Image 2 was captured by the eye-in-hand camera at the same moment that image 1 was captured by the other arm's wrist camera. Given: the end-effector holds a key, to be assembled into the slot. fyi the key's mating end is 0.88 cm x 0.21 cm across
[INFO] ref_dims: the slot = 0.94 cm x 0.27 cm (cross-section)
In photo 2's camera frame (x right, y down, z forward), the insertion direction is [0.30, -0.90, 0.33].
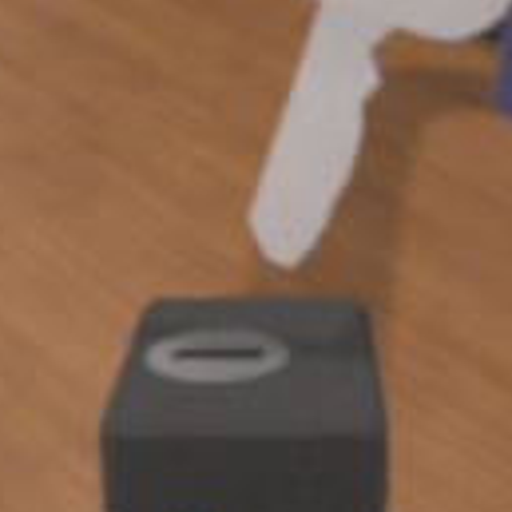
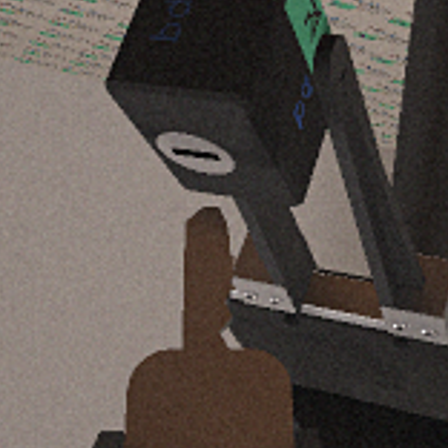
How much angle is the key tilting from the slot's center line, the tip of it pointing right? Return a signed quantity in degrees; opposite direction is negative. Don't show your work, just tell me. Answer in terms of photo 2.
-16.3
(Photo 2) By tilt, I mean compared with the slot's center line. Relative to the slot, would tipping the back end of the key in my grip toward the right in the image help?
No
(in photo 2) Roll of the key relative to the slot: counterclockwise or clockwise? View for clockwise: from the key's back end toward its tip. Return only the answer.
clockwise
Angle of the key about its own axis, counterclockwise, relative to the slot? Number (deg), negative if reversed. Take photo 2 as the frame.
-17.6
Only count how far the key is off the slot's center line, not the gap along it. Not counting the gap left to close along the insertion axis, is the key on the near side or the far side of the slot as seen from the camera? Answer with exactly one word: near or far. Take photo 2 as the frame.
near
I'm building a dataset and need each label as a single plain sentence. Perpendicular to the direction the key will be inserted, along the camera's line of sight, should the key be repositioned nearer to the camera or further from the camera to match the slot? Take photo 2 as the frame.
It should be repositioned further from the camera.
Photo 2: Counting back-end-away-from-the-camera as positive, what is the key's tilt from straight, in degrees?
-10.6 degrees
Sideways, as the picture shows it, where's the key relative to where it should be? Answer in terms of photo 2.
Too far right
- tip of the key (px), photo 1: [281, 261]
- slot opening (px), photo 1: [217, 354]
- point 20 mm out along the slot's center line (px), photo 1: [212, 165]
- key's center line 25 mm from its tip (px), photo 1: [364, 23]
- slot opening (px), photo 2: [195, 153]
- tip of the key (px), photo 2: [211, 209]
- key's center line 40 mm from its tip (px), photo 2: [209, 439]
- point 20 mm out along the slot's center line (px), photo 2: [158, 254]
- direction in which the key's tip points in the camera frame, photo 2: [-0.01, -0.89, 0.45]
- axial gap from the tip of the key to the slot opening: 10.1 mm
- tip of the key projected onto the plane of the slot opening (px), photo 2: [229, 158]
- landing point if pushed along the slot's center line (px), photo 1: [282, 354]
